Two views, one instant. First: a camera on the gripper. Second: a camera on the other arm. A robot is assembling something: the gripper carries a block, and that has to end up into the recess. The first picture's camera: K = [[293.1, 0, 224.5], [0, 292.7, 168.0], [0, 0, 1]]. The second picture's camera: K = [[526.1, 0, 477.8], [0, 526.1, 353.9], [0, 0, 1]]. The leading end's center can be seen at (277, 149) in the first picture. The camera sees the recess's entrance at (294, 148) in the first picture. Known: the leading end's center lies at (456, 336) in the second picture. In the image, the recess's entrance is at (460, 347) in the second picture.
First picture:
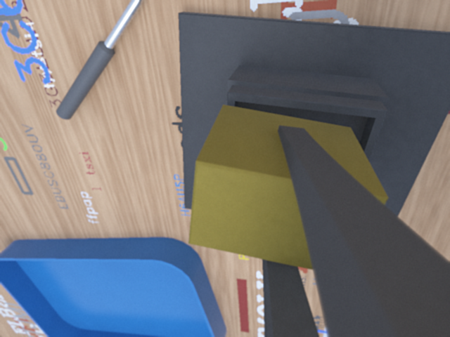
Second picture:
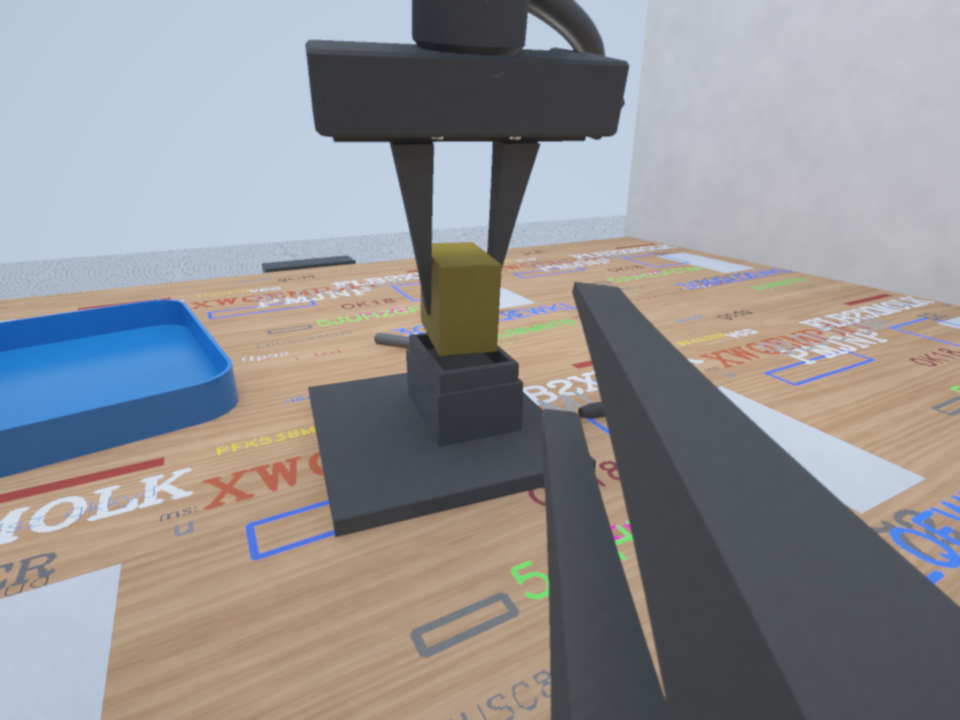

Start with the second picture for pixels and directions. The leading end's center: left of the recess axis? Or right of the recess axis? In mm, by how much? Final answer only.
Left, 2 mm
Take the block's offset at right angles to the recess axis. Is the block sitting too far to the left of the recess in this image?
Yes
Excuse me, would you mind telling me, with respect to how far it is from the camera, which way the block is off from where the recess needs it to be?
Too far from the camera
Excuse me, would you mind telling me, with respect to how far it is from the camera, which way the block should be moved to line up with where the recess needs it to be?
Nearer the camera
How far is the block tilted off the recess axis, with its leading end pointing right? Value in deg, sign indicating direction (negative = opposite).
-2
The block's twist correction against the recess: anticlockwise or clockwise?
The twist correction is anticlockwise.
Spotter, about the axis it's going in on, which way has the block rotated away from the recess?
Clockwise
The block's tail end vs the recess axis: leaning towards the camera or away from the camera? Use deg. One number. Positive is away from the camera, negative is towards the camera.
-3
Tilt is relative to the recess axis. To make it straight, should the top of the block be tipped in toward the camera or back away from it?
It should be tipped 3 degrees back away from the camera.
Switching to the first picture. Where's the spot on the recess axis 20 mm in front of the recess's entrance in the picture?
(294, 173)
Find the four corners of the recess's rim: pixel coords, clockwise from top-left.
(234, 101), (375, 117), (349, 192), (229, 173)
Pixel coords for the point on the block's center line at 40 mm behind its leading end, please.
(276, 209)
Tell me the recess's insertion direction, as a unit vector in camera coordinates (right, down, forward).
[0.21, -0.52, 0.83]
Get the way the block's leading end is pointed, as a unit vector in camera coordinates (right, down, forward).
[0.15, -0.51, 0.85]
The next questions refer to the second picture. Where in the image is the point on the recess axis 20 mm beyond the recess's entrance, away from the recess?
(459, 312)
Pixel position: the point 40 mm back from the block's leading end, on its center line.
(458, 266)
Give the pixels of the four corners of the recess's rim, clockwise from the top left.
(415, 335), (473, 328), (510, 361), (444, 371)
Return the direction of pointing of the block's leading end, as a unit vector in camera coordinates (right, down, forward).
[-0.04, 0.91, 0.42]
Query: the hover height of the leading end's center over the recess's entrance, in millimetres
4 mm
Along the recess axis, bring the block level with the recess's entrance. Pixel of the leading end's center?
(456, 343)
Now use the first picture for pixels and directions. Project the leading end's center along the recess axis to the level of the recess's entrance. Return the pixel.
(277, 145)
